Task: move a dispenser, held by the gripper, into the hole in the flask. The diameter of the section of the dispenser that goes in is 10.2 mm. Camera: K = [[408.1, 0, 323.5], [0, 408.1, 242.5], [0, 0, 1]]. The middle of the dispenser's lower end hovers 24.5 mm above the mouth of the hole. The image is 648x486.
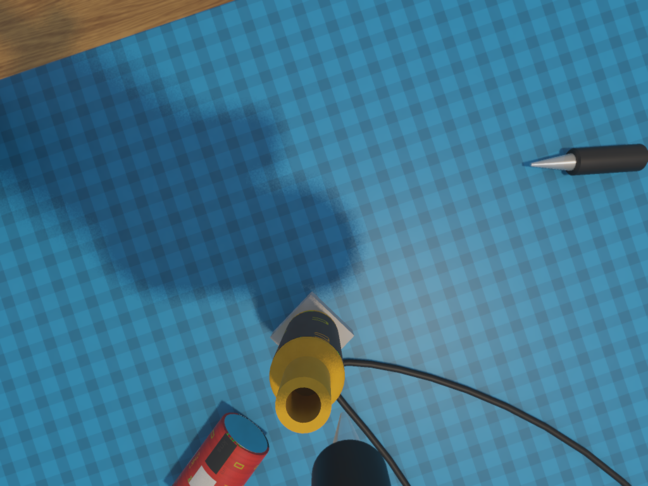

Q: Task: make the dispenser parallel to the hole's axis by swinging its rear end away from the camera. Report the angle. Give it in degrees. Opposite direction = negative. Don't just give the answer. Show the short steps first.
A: If it were straight, the dispenser would be seen about 23° from end-on
It's seen about 28° from end-on
Its rear end leans 28 - 23 = 5° away from the camera, so its tip points towards the camera
=> -5

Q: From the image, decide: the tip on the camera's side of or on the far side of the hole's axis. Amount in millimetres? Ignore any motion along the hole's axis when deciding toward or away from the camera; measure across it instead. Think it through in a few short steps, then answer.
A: Tip at (343, 415), hole at (303, 405)
Gap along the axis ≈ 24.5 mm
Pushed straight in, it lands at (340, 384)
Its miss has a component of 21.5 px towards the camera
Scale that way ≈ 3.01 px/mm
Offset = 21.5 / 3.01 = 7.1 mm
=> 7.1 mm to the camera's side

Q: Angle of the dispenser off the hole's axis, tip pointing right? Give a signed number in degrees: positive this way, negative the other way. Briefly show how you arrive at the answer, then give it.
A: Tip at (343, 415)
20 mm back along its center line: (348, 461)
If it were straight, that would be at (348, 452)
The difference has a component of 0.3 px right
At about 4.47 px/mm, that's 0.3 / 4.47 = 0.1 mm
Its rear end leans asin(0.1 / 20) = 0° that way
=> 0
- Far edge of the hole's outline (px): (303, 422)
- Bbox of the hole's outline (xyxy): [285, 387, 320, 422]
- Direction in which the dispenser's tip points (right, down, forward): [0.00, -0.09, 1.00]
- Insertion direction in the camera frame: [0.00, 0.00, 1.00]
